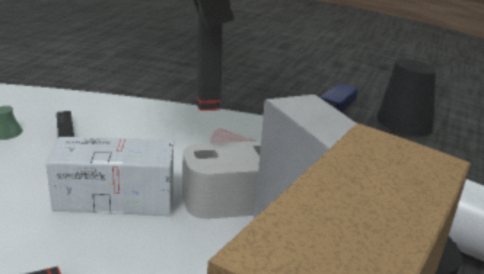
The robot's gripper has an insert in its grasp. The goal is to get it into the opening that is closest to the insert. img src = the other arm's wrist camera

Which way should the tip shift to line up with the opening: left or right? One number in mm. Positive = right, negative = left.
0
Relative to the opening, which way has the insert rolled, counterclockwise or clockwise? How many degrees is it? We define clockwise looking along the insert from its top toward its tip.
Hard to tell from this view: probably between 9° clockwise and 24° counterclockwise. I'd look again from closer, or from another side.
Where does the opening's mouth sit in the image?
(206,154)
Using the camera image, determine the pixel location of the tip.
(208,107)
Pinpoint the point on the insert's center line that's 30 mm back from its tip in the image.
(209,46)
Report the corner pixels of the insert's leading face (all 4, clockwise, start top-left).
(196,105), (216,104), (220,110), (199,111)
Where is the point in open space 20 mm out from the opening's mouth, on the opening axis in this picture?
(207,116)
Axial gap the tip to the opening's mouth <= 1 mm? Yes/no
No
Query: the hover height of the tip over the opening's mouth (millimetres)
25 mm
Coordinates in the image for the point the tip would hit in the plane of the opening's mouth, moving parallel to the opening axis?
(206,154)
